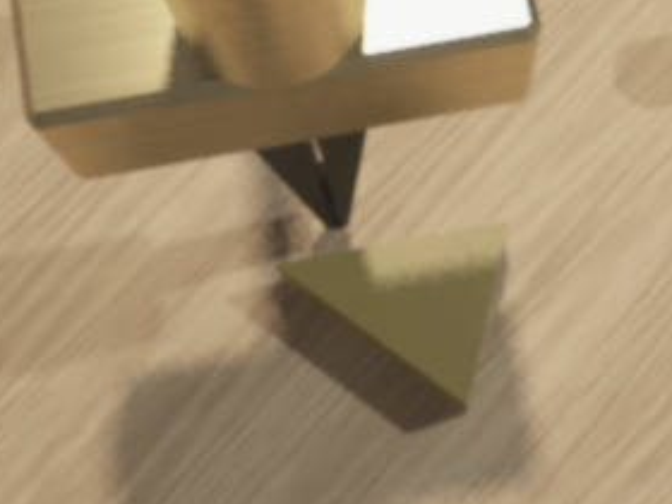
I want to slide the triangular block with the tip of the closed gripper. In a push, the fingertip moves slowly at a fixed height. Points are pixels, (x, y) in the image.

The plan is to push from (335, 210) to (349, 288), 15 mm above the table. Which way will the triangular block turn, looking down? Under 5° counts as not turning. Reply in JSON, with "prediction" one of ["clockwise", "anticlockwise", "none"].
{"prediction": "anticlockwise"}
